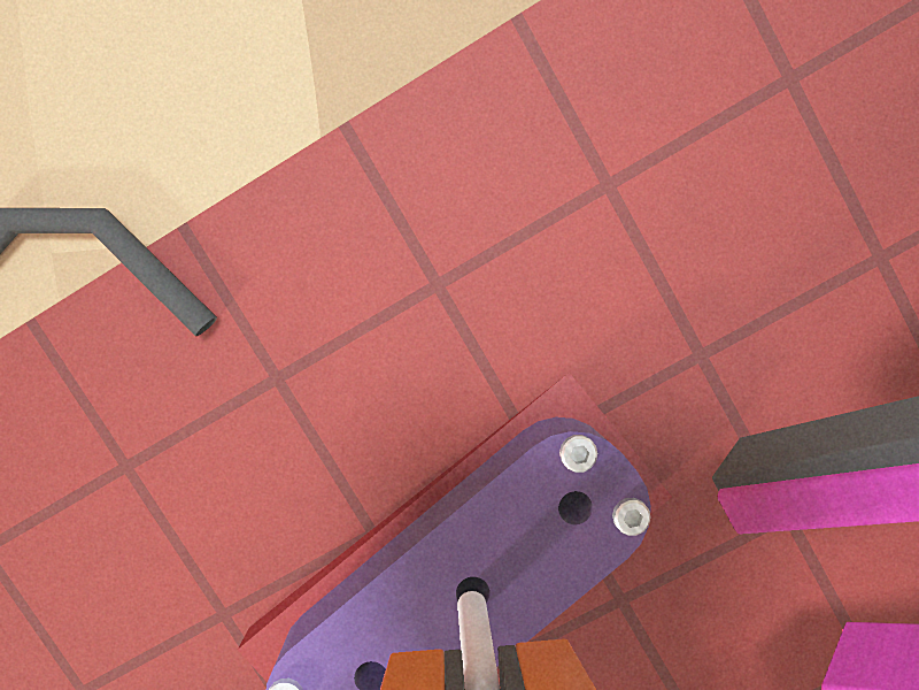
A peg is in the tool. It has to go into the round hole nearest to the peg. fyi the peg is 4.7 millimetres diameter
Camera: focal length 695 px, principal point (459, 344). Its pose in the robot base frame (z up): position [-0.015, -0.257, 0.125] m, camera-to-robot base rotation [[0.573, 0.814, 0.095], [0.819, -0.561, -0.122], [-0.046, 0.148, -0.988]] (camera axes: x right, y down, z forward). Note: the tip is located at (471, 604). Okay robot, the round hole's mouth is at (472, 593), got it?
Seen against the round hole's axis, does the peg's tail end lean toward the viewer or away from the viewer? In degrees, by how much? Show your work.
If it were straight, the peg would be seen about 25° from end-on
It's seen about 27° from end-on
Its tail end leans 27 - 25 = 2° away from the viewer, so its tip points toward the viewer
Final answer: away, 2°
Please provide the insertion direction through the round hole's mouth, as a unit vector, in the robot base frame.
[0.01, -0.11, -0.99]
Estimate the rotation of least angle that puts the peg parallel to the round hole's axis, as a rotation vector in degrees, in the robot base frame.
[-1, -2, 0]
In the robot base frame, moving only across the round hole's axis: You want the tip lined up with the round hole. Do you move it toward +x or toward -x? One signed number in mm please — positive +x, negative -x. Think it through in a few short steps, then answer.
Move to the right ≈ 0.4 mm, along [0.47, 0.88, -0.09]
Move away from the viewer ≈ -1.4 mm, along [0.88, -0.46, 0.06]
x: 0.4 × 0.47 + -1.4 × 0.88 = -1.0 mm
Final answer: -1.0
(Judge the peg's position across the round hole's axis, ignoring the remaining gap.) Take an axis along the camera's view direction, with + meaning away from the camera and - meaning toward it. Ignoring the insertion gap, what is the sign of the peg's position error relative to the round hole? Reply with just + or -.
+
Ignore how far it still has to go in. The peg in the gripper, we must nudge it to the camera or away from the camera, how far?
To the camera, 1.4 mm.
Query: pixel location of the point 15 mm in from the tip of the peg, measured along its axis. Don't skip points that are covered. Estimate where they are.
(478, 655)
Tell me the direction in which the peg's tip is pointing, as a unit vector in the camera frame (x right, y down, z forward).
[-0.04, -0.11, 0.99]
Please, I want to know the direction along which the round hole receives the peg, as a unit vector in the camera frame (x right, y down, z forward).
[-0.04, -0.08, 1.00]
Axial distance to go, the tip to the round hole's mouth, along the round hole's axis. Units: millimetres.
1.2 mm
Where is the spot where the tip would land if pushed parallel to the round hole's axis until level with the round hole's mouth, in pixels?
(471, 601)
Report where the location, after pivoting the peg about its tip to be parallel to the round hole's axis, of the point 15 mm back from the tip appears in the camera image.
(477, 652)
